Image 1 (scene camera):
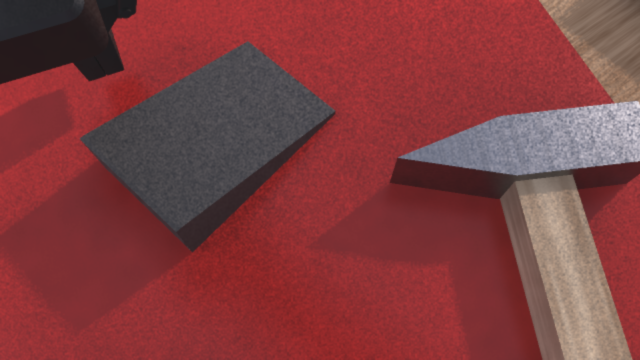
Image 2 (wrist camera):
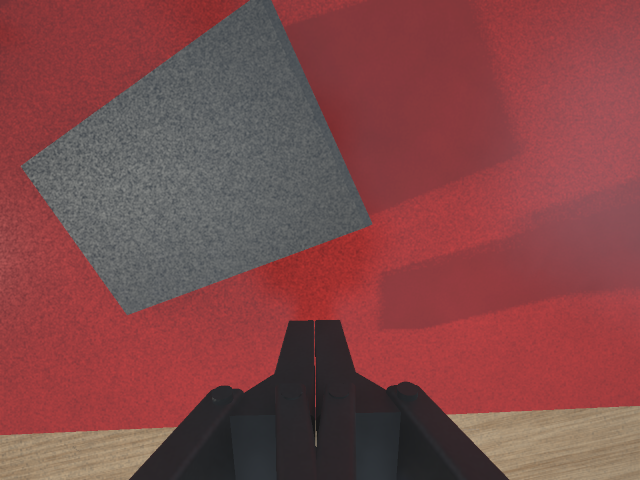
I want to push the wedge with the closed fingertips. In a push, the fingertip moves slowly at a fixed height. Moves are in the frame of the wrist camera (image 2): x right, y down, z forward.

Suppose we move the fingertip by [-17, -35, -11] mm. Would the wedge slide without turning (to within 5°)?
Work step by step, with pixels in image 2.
The push goes from [314, 351] to [256, 244].
In image 2, it goes mostly up.
The center of mass is at [222, 171]. Projected to the push's height, it's at [215, 173].
The push's line passes through the center of mass.
Pushing up, through the center of mass, slides it with almost no turn.
Answer: Yes

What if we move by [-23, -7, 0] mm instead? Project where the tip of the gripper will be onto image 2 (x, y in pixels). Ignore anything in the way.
[246, 329]

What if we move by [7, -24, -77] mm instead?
[370, 354]

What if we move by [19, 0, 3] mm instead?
[372, 348]
